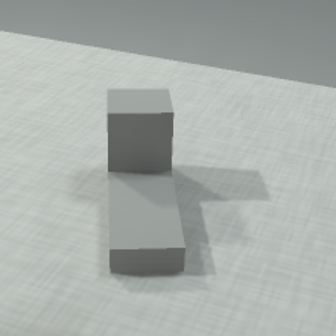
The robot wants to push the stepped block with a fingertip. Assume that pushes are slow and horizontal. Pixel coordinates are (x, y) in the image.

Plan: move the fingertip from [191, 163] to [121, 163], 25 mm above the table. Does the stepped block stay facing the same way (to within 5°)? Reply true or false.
true
